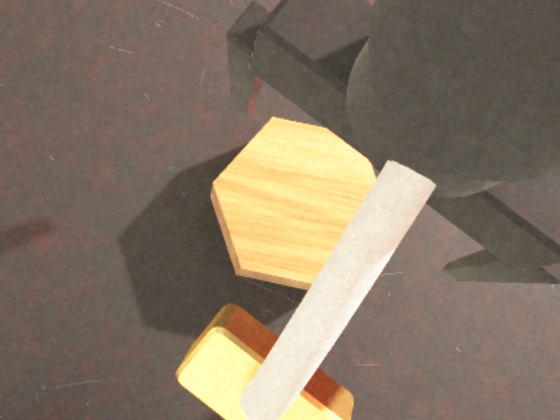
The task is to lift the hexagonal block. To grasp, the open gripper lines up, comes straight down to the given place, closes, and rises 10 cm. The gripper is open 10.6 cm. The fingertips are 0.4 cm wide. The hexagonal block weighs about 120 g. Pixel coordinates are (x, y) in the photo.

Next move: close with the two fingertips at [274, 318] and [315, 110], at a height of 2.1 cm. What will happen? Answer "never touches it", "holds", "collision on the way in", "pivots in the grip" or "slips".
holds
